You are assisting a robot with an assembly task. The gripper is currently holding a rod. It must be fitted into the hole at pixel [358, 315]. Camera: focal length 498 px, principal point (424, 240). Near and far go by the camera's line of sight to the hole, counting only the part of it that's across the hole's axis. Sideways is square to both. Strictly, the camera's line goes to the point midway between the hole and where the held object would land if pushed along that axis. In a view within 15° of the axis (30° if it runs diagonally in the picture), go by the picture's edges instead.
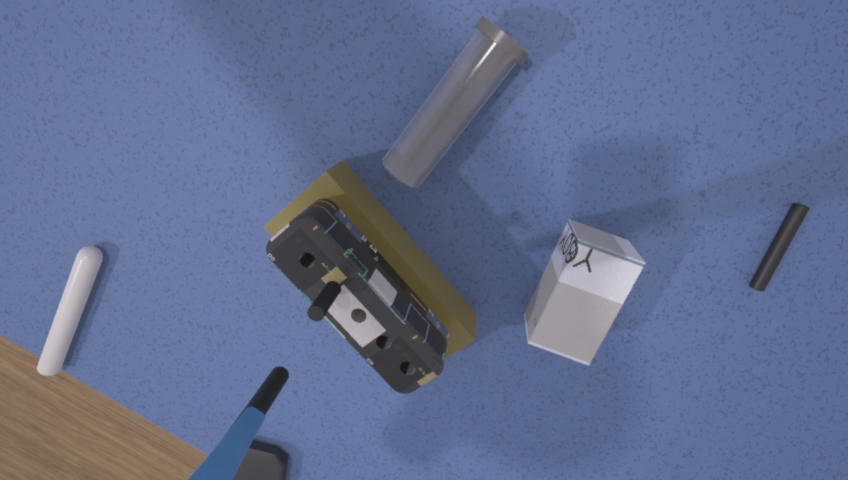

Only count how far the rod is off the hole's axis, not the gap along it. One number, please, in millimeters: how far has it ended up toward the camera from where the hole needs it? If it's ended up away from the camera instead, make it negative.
-14.7 mm
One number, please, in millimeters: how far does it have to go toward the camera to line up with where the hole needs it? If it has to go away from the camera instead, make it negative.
+14.7 mm
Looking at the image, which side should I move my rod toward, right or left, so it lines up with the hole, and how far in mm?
Right, 15.2 mm
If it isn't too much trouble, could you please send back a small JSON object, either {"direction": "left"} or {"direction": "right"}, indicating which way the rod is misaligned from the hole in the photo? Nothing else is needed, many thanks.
{"direction": "left"}
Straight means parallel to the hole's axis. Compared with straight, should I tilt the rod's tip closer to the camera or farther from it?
Closer to the camera.
